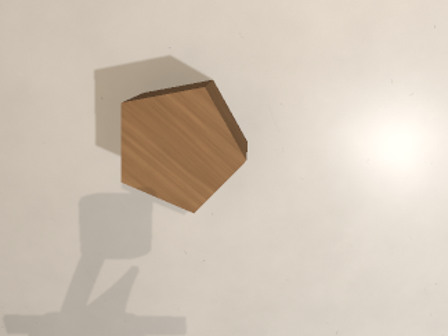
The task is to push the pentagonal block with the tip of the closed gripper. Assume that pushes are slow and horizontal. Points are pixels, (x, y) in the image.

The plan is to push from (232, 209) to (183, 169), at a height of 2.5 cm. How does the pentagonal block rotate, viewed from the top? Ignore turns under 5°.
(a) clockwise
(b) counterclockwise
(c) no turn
a
